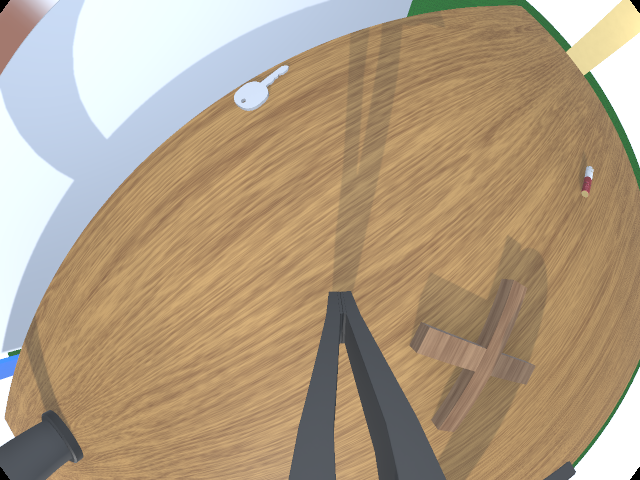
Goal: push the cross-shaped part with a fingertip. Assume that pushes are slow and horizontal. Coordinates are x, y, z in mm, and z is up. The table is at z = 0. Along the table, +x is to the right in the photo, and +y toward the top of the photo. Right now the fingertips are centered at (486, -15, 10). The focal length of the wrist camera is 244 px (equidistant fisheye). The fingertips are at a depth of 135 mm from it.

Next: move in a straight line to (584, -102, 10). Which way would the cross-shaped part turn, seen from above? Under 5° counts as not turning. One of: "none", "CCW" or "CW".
CCW
